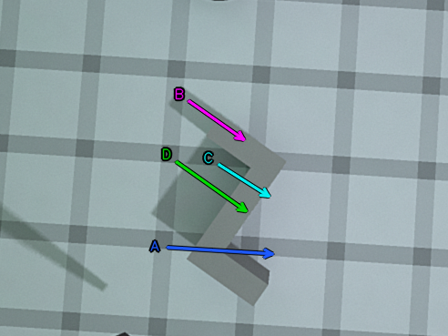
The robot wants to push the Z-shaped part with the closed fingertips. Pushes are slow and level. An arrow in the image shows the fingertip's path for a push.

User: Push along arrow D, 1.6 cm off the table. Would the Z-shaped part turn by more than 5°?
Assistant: No
